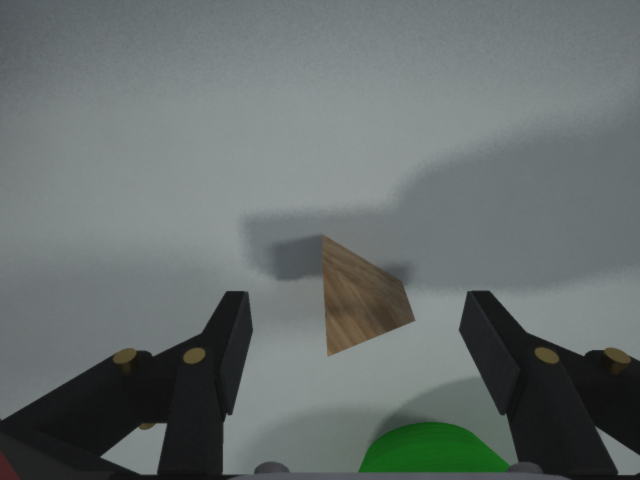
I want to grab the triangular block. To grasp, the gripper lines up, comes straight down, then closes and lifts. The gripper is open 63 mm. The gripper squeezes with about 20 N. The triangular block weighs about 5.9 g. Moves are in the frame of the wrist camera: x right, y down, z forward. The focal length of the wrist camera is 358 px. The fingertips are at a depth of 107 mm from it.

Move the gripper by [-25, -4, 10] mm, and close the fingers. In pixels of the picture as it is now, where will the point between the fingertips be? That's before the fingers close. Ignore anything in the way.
[276, 292]

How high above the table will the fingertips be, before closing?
11 mm

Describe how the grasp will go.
A finger hits the triangular block on the way in.

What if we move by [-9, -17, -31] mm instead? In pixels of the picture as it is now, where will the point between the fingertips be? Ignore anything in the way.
[327, 258]

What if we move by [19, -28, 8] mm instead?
[412, 218]
